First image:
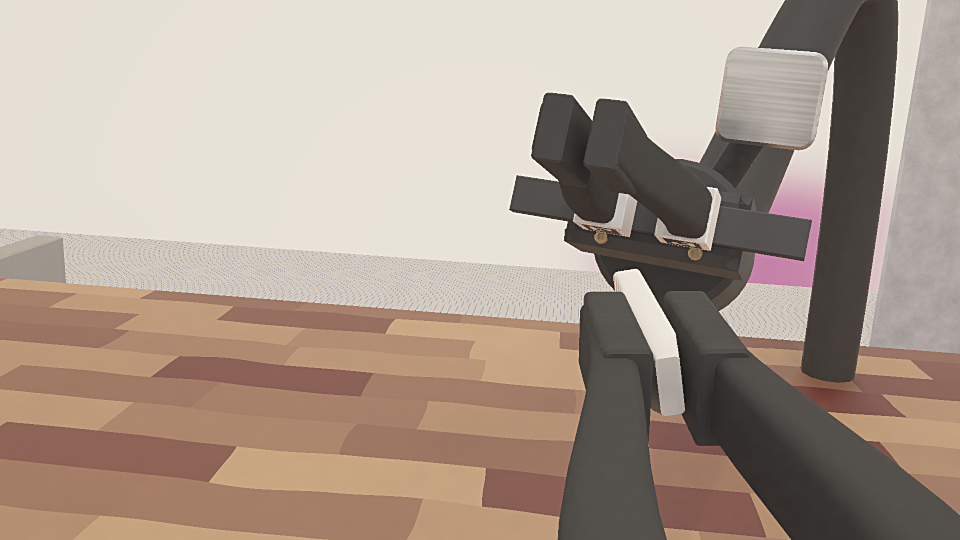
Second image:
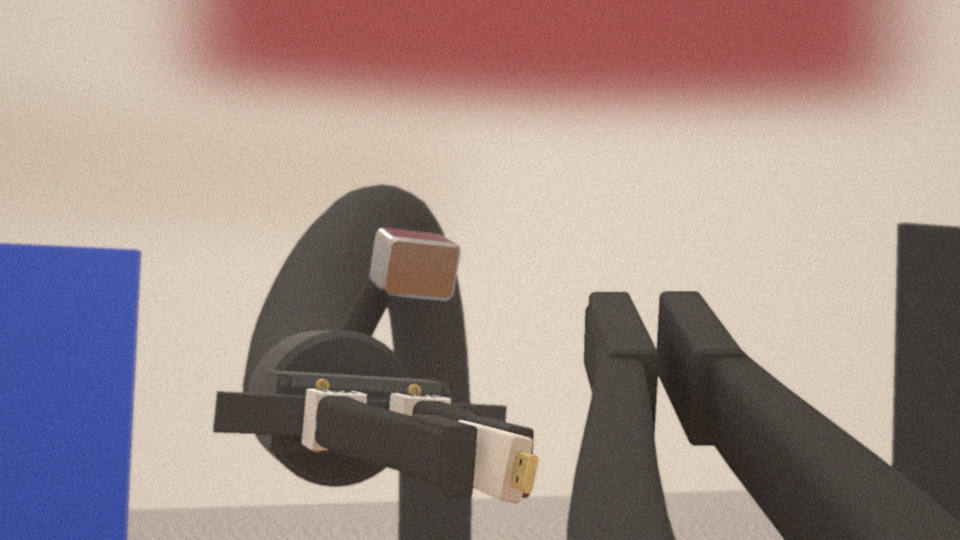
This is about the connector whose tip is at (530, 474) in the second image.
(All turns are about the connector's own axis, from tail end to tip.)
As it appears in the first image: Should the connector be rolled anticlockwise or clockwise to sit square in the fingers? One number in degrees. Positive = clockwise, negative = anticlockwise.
9.0
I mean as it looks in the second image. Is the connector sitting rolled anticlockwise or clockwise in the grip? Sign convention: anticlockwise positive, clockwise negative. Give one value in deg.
-9.0
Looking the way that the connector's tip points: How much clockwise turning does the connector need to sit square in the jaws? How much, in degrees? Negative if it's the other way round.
9.0
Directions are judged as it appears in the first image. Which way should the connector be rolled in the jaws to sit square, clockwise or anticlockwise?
clockwise
